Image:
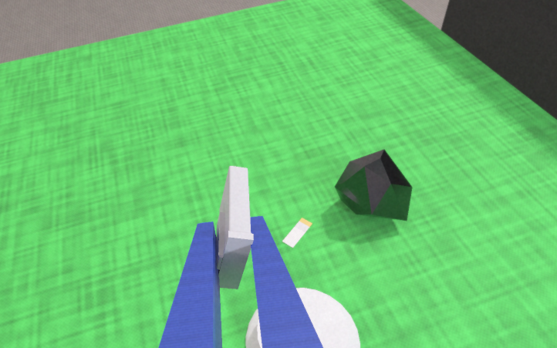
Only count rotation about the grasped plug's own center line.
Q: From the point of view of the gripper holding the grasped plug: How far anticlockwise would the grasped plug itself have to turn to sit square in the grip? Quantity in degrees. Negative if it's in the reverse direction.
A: 16
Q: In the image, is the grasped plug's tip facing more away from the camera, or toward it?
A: away
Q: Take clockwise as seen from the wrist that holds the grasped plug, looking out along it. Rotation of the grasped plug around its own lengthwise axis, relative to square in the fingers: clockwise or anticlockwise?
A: clockwise
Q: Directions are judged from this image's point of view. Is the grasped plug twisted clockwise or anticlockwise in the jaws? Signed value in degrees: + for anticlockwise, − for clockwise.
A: -16
